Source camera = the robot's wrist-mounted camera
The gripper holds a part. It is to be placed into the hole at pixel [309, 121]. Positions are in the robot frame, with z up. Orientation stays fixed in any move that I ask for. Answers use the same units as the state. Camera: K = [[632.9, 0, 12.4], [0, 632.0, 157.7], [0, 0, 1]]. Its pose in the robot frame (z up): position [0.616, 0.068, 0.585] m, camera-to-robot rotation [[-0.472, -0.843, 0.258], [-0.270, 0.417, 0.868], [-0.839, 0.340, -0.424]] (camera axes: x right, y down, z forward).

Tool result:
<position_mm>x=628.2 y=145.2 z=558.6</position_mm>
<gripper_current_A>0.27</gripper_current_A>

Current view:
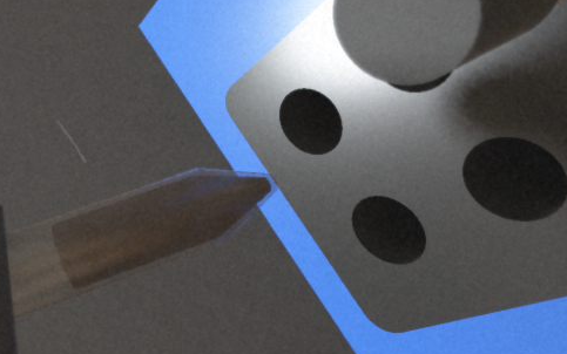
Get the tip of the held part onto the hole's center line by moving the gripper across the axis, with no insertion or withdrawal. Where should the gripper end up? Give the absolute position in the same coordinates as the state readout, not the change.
x=634.0 y=152.3 z=558.6
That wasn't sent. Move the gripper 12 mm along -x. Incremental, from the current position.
x=-12.0 y=0.0 z=0.0
